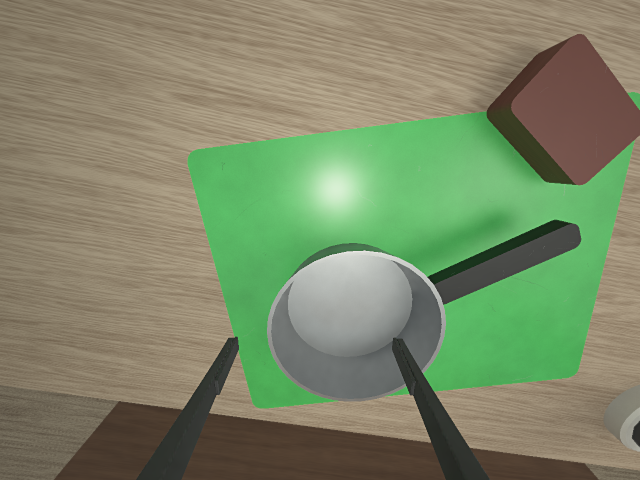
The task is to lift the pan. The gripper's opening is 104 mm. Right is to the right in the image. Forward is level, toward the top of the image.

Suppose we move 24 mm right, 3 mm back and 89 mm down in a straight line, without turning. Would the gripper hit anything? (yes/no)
yes
